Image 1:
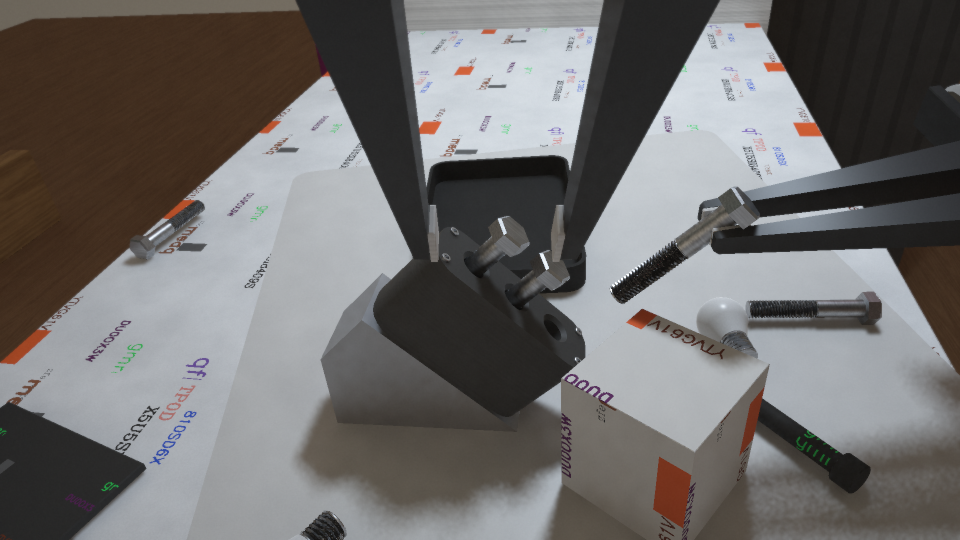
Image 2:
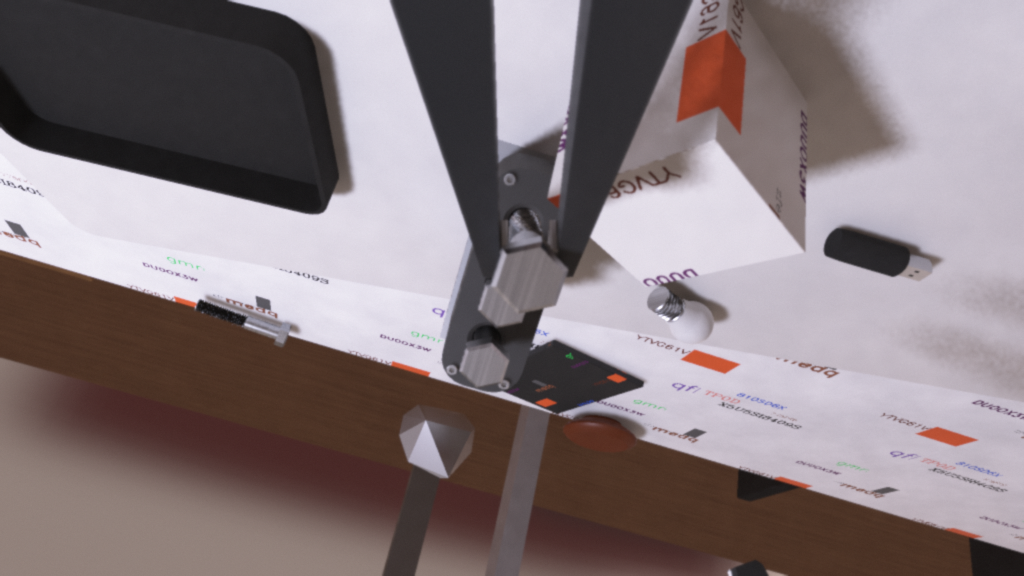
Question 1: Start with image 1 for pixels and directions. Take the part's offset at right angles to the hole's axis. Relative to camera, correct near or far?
Near
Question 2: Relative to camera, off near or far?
Far
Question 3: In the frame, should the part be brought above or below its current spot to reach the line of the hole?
Above
